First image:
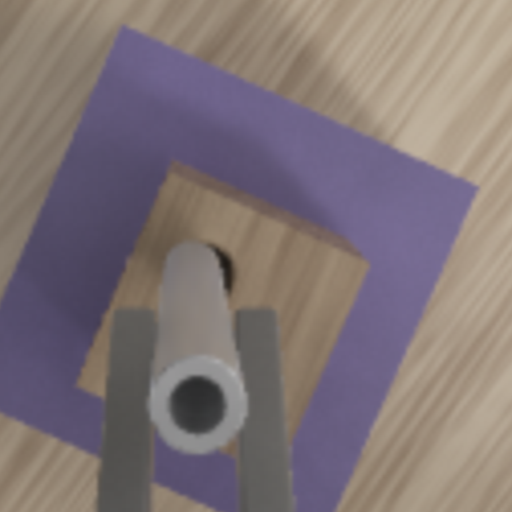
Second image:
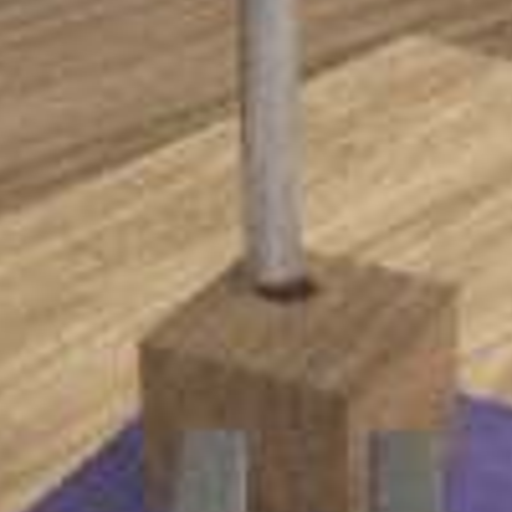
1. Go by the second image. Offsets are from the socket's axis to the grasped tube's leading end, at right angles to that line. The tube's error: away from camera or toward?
Away from the camera.
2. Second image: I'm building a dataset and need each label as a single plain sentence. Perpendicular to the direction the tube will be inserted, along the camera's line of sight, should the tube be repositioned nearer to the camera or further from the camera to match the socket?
It should be repositioned nearer to the camera.
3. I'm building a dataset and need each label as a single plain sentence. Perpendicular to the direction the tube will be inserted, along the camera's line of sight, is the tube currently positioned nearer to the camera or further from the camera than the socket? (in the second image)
It is positioned further from the camera.
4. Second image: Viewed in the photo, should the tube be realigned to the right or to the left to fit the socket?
Right
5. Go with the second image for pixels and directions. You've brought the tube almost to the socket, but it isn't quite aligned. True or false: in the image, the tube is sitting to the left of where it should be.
True
